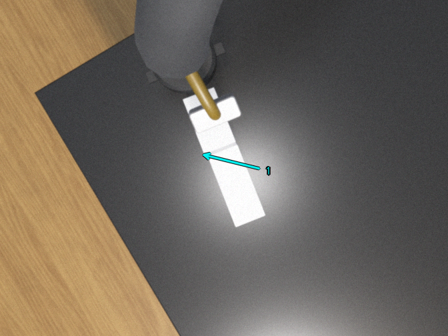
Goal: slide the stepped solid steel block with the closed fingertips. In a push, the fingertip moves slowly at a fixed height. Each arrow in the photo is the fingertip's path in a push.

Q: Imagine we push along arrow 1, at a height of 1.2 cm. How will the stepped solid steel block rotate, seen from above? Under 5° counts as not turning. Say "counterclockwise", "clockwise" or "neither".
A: clockwise

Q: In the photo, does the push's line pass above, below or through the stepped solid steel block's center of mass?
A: Below it
